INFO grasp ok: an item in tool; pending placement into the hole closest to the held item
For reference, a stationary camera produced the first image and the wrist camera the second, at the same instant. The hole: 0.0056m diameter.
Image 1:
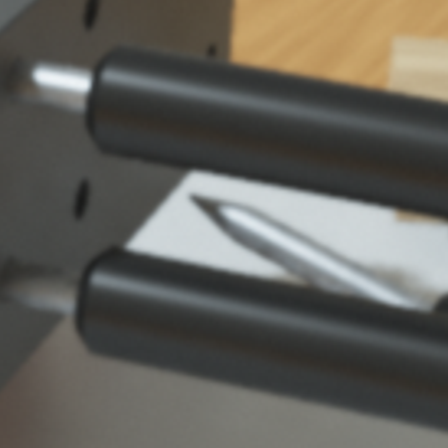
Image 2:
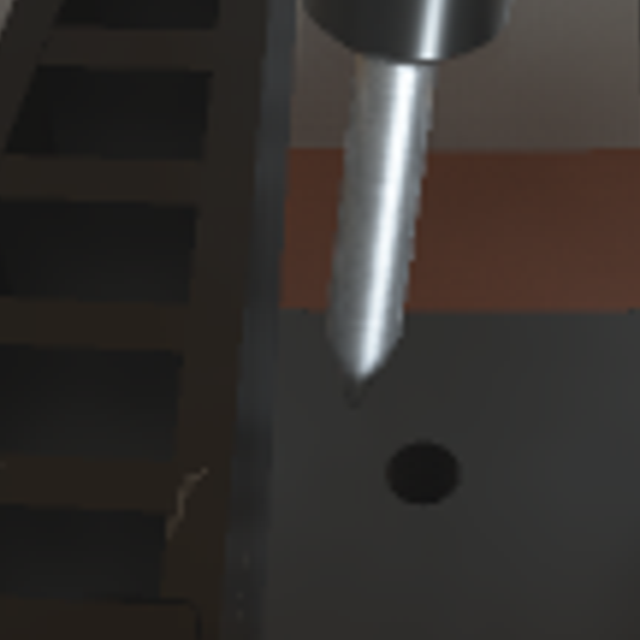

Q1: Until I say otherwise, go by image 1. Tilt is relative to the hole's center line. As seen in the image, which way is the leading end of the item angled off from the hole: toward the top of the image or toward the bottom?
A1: top
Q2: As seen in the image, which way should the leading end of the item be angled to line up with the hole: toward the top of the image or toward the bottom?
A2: bottom
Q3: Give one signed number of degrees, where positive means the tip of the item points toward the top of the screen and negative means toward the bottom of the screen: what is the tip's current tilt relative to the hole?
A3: 17
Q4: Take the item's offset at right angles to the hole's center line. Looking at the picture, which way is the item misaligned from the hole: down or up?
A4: Up
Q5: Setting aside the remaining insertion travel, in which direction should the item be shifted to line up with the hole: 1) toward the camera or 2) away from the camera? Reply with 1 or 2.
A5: 1
